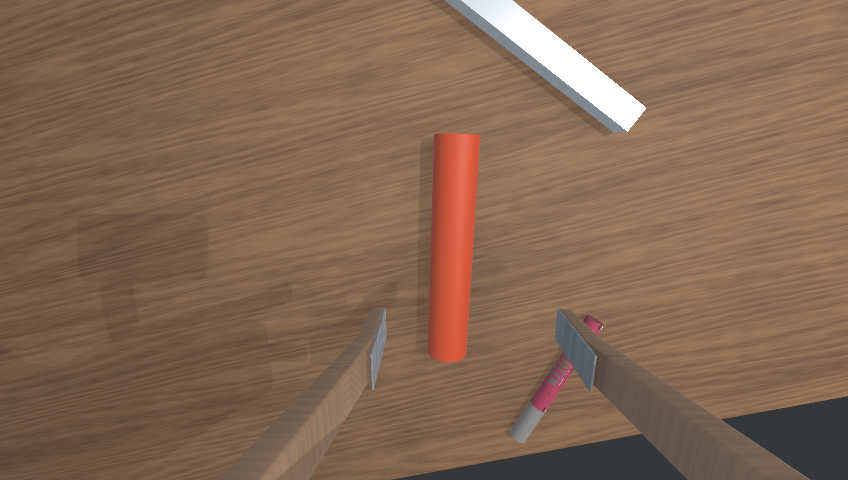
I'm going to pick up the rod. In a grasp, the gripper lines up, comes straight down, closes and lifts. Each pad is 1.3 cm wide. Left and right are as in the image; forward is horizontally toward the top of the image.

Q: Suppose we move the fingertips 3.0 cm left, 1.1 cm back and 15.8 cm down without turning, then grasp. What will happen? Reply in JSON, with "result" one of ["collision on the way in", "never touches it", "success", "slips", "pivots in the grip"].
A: {"result": "collision on the way in"}

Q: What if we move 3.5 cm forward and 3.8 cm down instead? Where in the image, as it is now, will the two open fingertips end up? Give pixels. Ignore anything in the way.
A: [393, 221] and [536, 221]

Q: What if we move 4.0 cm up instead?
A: [369, 385] and [601, 387]

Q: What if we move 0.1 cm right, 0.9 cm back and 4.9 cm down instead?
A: [399, 295] and [525, 296]

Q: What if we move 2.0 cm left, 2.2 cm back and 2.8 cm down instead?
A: [355, 335] and [492, 336]
